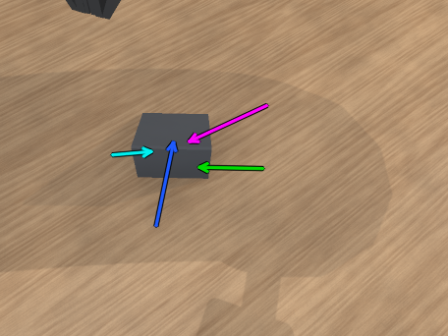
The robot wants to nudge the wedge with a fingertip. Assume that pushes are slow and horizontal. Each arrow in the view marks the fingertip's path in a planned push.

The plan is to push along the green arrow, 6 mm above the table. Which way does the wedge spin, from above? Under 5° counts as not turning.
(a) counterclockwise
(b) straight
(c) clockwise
c
